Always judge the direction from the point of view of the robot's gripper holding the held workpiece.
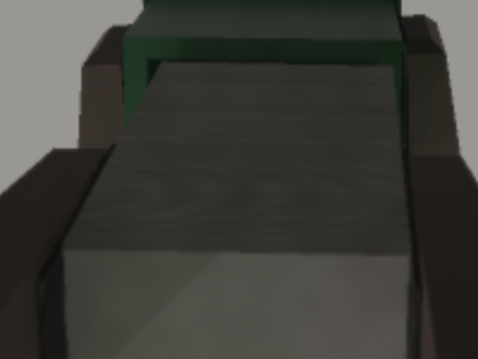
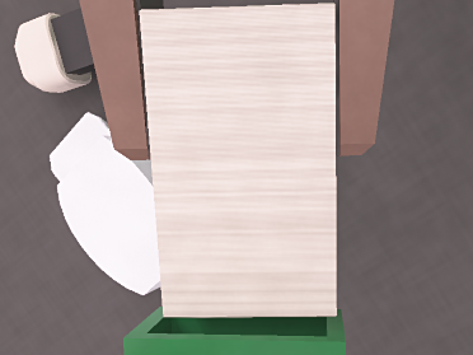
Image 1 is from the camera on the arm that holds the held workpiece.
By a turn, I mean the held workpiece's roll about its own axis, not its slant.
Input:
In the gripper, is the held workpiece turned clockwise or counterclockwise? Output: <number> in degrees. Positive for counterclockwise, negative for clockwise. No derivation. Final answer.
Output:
0.0
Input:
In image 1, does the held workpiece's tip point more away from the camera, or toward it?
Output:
away
